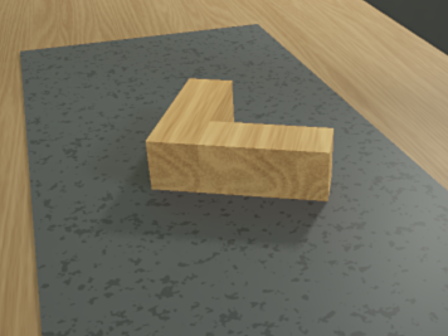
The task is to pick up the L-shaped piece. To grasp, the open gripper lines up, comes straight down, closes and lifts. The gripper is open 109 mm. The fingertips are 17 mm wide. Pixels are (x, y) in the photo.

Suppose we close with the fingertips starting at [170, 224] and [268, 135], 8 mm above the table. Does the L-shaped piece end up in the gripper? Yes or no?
Yes
